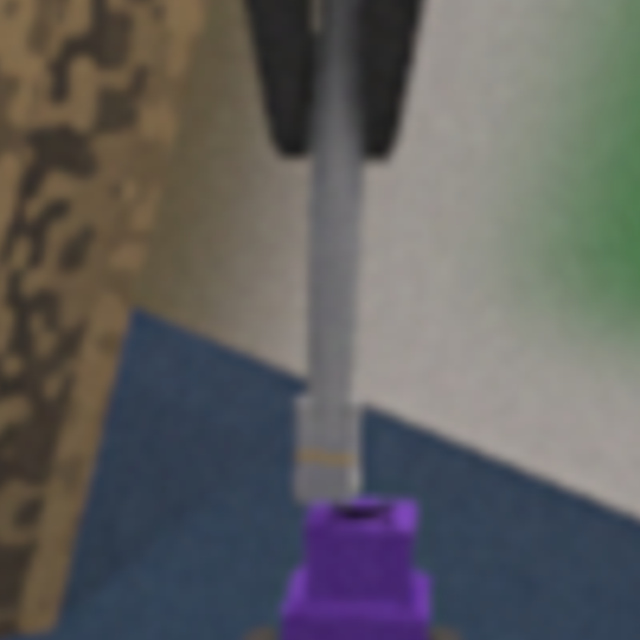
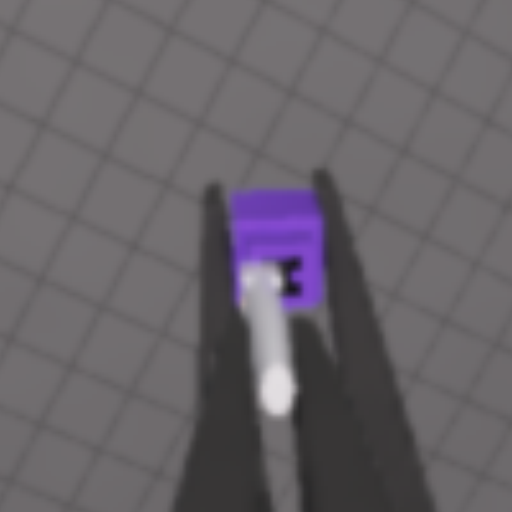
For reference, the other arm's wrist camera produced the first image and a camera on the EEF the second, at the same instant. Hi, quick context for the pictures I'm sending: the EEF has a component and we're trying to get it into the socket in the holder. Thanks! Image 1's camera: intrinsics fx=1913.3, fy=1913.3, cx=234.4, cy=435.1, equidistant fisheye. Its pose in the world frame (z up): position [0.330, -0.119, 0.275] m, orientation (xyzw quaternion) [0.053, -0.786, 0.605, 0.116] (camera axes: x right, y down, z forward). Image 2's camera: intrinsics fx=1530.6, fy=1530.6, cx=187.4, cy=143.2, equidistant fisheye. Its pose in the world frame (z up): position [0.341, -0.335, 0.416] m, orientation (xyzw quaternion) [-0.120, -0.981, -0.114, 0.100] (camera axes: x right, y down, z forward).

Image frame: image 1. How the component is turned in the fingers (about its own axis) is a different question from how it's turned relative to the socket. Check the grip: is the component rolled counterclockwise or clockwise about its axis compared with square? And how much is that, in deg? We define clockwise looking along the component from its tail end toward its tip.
Unclear from this view: somewhere between 20° clockwise and 16° counterclockwise. A closer look or another angle would help.

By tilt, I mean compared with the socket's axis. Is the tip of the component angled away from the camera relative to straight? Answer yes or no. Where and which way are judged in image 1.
no

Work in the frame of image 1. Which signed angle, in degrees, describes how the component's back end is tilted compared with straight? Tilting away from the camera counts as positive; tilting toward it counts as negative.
+5°

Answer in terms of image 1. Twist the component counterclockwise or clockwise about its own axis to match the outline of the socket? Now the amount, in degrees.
Hard to tell from this view: probably between 22° clockwise and 14° counterclockwise. A closer look or another angle would help.
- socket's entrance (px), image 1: (361, 513)
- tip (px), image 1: (326, 498)
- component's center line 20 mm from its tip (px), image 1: (334, 254)
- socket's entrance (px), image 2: (281, 277)
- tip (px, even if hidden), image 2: (259, 281)
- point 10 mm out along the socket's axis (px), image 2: (286, 301)
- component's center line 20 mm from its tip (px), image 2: (265, 318)
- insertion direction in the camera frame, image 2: [0.00, -0.21, 0.98]
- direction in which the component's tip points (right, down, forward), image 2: [0.01, -0.13, 0.99]
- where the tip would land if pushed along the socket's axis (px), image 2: (258, 278)
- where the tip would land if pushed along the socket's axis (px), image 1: (325, 512)
